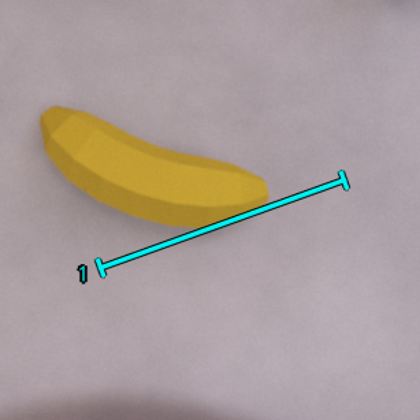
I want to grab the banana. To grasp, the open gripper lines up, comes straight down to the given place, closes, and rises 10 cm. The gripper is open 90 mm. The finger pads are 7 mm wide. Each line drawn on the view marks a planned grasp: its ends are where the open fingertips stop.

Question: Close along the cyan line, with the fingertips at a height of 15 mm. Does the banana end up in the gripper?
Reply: No
